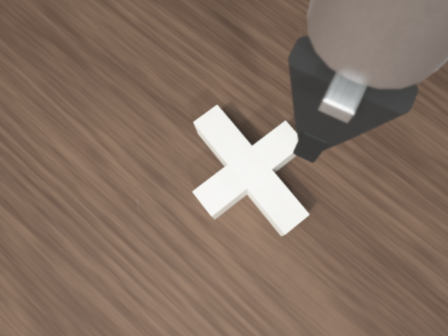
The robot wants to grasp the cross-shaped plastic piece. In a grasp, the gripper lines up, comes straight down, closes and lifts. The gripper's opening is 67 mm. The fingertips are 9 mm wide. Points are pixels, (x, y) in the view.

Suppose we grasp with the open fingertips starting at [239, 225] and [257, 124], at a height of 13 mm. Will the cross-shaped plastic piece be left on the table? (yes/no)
no
